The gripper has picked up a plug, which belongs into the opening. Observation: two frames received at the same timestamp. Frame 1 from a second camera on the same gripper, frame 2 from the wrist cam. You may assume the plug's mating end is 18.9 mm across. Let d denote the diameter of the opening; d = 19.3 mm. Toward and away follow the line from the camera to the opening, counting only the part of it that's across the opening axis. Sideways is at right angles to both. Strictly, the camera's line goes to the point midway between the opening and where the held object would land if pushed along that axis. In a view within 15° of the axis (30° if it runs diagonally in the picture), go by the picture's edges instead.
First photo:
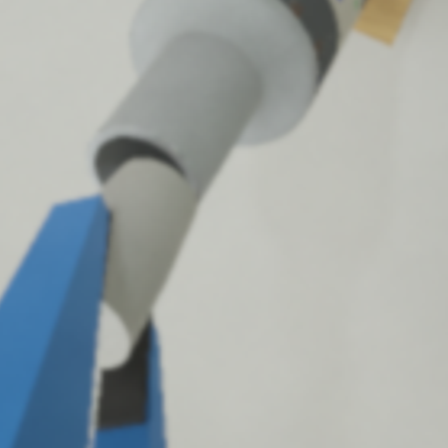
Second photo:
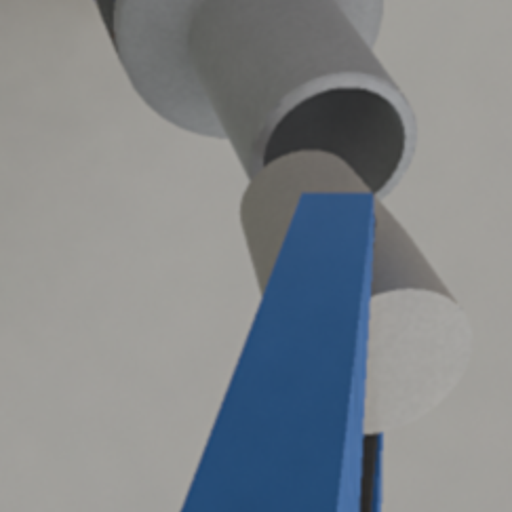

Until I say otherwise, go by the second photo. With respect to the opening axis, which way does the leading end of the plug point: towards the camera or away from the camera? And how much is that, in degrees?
0.0°
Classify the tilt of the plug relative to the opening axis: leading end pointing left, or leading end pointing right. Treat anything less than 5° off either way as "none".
none
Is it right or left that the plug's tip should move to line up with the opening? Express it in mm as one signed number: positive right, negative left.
7.2
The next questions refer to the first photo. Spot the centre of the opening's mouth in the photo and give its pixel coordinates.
(140, 178)
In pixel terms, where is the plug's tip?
(156, 194)
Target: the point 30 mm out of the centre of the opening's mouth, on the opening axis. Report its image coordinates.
(62, 292)
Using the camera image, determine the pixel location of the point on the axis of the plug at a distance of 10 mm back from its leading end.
(131, 232)
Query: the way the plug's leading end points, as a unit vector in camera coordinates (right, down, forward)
[0.43, -0.61, 0.66]
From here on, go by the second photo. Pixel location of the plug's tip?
(299, 203)
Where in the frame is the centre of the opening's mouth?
(335, 152)
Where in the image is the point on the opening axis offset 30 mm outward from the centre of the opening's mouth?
(420, 290)
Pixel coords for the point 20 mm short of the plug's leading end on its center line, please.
(352, 299)
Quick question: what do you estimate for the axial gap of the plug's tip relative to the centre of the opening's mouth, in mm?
6.4 mm
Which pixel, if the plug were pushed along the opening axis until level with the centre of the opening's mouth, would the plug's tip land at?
(284, 175)
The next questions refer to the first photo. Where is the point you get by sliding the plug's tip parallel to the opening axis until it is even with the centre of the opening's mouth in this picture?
(171, 172)
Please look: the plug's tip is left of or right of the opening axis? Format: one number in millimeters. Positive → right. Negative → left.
3.9
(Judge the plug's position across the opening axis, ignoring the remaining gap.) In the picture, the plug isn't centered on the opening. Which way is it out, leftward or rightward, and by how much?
Rightward, 3.9 mm
